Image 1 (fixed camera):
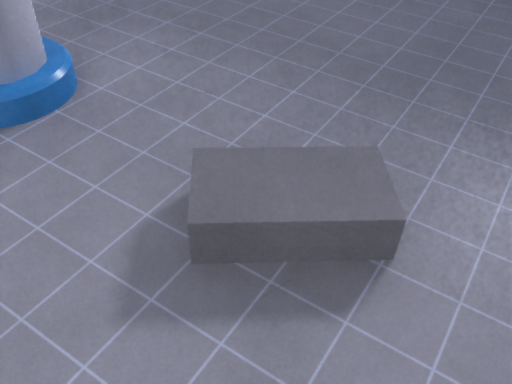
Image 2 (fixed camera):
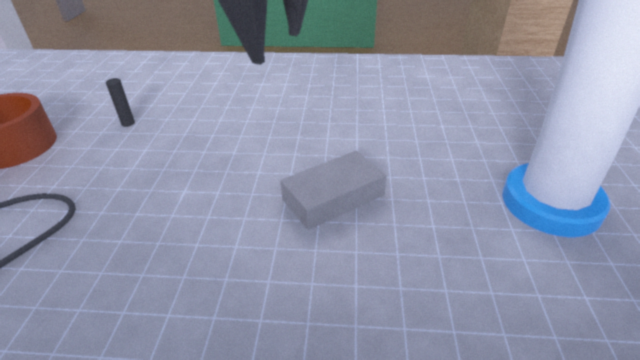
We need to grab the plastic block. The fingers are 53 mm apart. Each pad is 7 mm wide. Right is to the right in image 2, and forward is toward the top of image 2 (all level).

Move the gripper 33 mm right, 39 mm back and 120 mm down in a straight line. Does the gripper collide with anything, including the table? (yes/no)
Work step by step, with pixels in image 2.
Path of the gripper's tip: (277, 47) to (323, 200)
Height above the table: 158 mm to 38 mm
Nothing is in the way.
Answer: no
